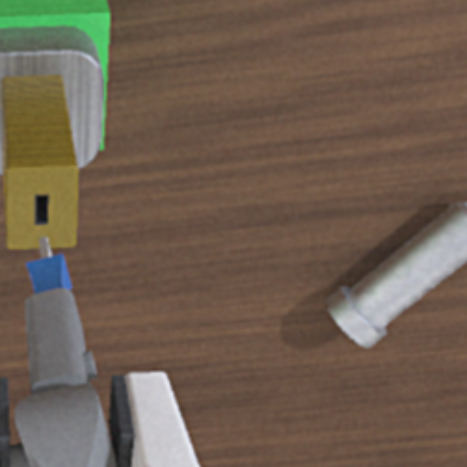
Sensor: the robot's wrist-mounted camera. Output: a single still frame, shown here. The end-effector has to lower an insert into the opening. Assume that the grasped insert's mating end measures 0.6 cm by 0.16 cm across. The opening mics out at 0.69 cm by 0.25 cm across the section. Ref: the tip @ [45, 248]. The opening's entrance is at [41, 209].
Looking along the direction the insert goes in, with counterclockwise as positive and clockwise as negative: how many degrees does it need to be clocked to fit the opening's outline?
-14°
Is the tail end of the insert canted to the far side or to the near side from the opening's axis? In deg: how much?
near side, 1°
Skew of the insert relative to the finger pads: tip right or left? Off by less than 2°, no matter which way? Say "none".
none
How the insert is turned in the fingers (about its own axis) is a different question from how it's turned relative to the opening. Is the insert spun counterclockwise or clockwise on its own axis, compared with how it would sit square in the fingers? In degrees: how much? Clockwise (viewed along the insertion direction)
counterclockwise, 14°
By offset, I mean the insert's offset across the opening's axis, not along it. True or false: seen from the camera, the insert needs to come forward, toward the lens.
True
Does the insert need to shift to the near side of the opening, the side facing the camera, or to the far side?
near
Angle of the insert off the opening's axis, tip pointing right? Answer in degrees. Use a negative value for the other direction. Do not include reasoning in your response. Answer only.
0
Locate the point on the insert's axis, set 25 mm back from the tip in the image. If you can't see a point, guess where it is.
[53, 314]
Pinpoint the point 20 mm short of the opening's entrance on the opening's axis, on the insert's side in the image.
[46, 257]
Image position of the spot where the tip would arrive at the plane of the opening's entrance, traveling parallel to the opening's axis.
[42, 214]
